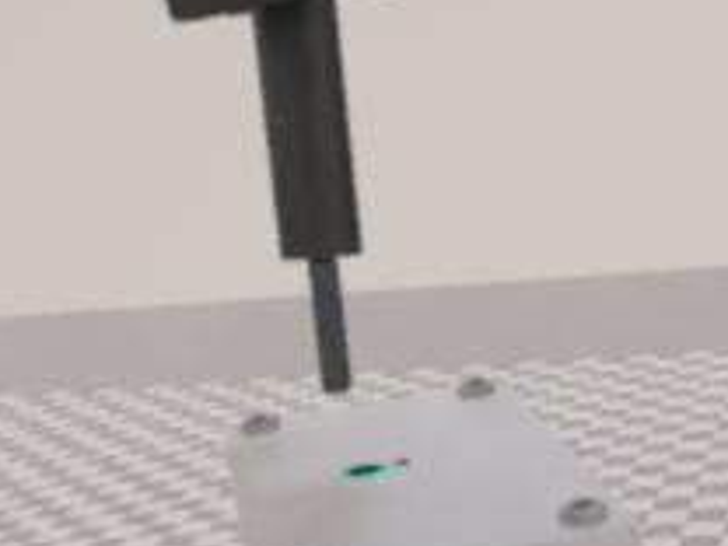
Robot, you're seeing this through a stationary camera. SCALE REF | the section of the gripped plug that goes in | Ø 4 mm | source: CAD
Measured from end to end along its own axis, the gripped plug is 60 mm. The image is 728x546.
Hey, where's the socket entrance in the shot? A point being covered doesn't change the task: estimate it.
(363, 470)

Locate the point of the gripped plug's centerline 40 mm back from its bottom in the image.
(302, 82)

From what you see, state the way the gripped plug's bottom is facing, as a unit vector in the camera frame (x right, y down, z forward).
[0.06, 0.97, 0.25]

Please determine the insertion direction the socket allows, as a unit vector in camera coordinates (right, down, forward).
[0.09, 0.94, 0.34]

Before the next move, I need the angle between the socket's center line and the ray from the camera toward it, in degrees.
74°

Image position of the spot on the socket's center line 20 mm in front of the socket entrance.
(339, 326)

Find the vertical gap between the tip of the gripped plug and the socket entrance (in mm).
11.0 mm

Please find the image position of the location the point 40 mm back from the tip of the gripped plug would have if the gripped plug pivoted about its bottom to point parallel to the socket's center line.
(284, 83)

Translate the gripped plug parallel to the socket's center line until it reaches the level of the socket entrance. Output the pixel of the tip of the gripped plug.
(350, 471)

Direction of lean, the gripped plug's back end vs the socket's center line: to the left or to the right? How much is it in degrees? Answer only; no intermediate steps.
Right, 3°
